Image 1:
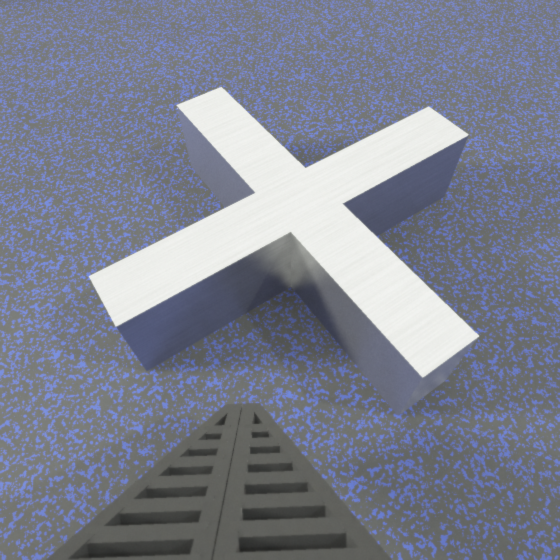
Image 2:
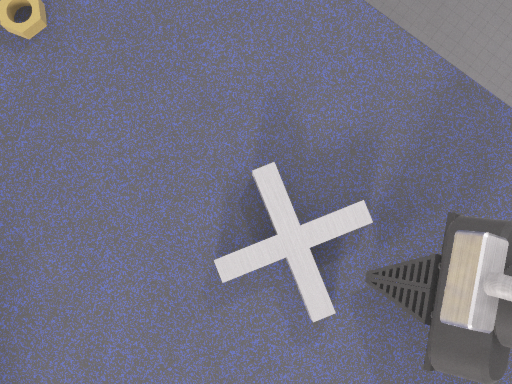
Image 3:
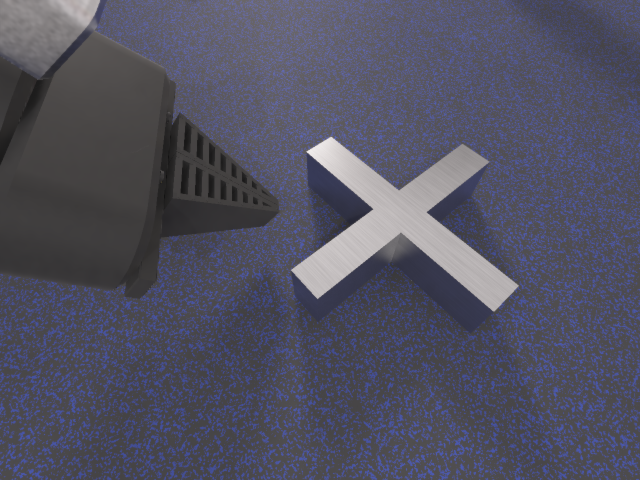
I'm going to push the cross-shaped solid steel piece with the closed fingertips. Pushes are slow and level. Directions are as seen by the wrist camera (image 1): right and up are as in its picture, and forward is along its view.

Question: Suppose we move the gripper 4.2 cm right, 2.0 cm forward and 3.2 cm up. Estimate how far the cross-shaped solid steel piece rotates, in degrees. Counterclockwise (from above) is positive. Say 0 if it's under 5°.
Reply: 17
